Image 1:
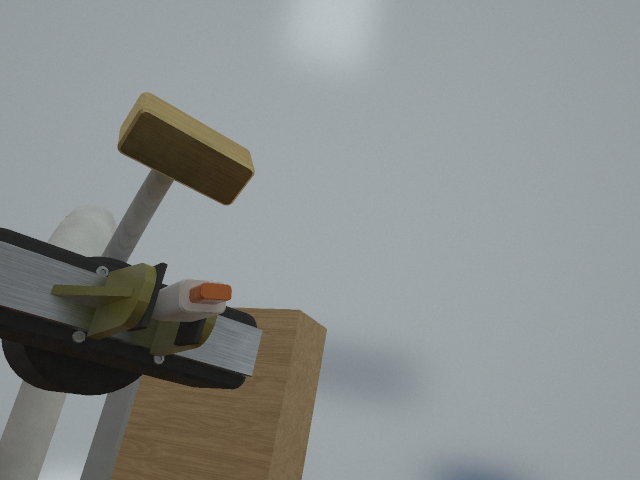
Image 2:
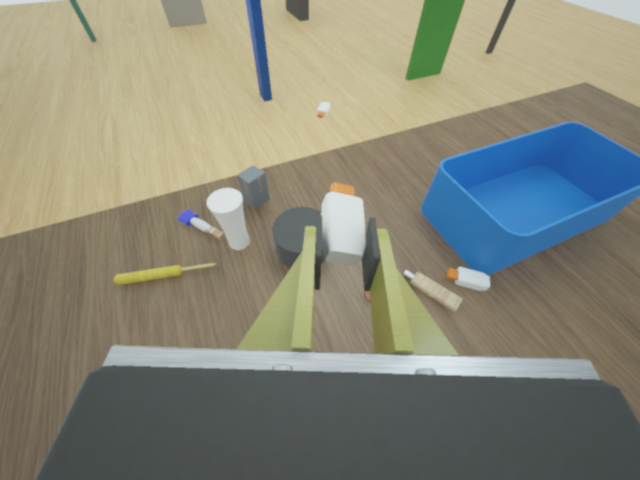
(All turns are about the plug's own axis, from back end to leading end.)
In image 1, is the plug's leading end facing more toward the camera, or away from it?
Toward

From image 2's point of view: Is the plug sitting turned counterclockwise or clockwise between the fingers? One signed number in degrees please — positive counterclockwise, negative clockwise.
-14

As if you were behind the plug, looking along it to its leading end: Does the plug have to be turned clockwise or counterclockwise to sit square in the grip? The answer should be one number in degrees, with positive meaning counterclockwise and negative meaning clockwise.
14
